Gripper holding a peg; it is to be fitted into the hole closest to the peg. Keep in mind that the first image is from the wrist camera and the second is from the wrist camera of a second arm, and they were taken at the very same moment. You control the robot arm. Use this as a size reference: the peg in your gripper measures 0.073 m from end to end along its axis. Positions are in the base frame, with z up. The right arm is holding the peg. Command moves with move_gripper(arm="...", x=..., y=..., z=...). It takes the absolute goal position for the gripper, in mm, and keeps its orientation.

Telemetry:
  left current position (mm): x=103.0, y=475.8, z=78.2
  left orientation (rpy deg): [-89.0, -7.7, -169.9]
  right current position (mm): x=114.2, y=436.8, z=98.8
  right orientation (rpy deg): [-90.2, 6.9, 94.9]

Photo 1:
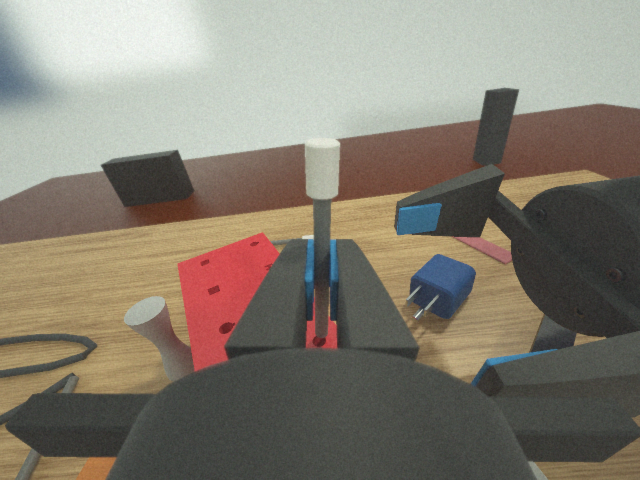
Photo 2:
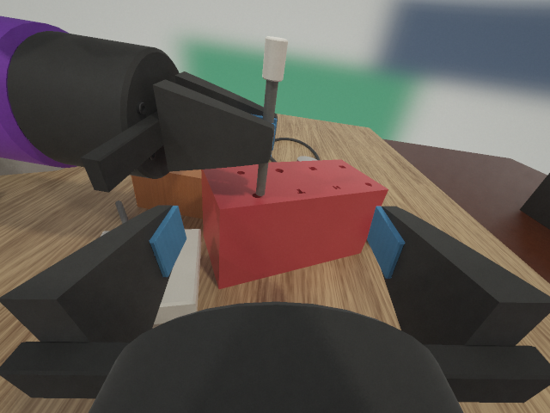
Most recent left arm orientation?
[-89.0, -7.7, -169.9]

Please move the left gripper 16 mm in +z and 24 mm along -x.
move_gripper(arm="left", x=79.0, y=475.8, z=94.2)

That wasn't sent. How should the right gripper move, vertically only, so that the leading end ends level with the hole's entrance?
move_gripper(arm="right", x=114.2, y=436.8, z=96.3)
